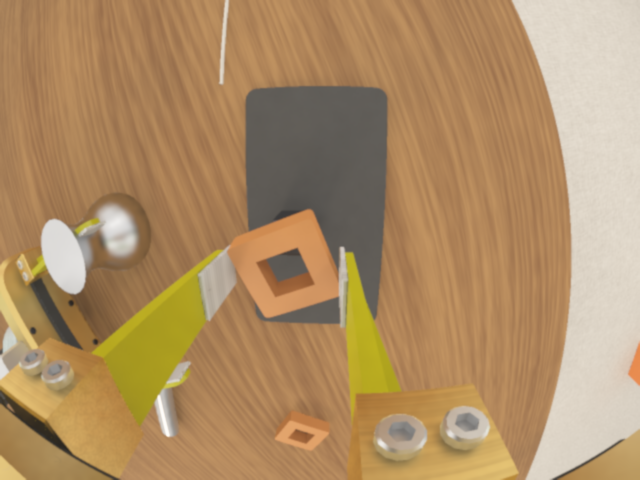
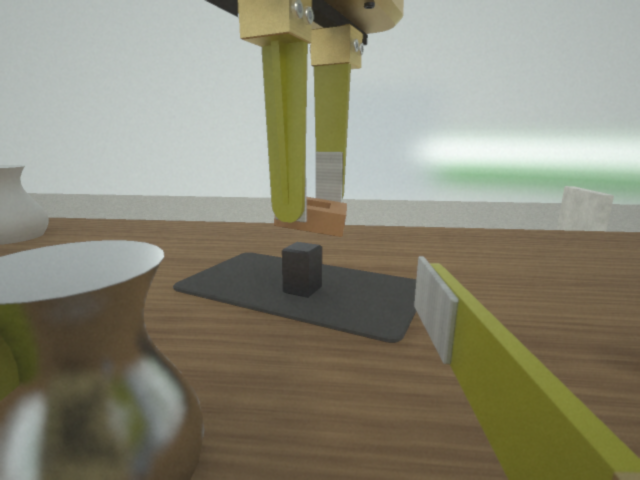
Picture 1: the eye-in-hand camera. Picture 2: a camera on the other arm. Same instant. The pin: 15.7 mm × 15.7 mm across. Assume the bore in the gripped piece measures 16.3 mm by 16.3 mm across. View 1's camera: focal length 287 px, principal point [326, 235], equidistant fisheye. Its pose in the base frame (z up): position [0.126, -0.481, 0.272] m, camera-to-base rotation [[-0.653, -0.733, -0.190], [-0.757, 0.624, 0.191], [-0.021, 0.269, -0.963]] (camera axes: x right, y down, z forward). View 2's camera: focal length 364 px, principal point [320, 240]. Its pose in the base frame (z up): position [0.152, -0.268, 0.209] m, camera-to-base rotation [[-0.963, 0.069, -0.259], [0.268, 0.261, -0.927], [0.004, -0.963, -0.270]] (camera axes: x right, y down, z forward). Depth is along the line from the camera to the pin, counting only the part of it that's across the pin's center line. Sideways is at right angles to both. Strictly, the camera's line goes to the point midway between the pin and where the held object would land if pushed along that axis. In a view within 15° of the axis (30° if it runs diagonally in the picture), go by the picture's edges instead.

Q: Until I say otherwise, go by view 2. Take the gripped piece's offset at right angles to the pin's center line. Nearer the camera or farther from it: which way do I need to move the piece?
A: Farther from it.
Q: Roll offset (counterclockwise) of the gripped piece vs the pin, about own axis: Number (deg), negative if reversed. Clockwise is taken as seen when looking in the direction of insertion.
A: 21
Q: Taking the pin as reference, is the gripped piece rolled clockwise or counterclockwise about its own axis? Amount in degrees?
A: counterclockwise, 21°
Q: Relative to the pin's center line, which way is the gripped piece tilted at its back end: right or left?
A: right
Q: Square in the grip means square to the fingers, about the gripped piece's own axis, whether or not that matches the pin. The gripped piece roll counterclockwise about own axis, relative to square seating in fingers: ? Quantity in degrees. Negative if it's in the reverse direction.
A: 21
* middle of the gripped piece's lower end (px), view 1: [288, 259]
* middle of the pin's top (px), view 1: [290, 238]
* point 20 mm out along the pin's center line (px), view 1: [282, 254]
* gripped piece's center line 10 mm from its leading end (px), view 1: [285, 272]
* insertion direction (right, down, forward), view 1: [0.02, -0.27, 0.96]
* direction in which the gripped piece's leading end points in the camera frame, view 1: [-0.04, -0.40, 0.92]
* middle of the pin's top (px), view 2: [302, 246]
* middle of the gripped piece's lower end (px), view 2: [311, 223]
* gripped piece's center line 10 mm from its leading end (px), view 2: [314, 204]
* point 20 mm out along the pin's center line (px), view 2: [301, 208]
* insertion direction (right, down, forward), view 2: [0.00, 0.96, 0.27]
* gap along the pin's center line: 12.4 mm
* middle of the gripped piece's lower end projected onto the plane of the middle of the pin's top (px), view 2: [311, 247]
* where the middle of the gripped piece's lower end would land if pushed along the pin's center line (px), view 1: [292, 249]
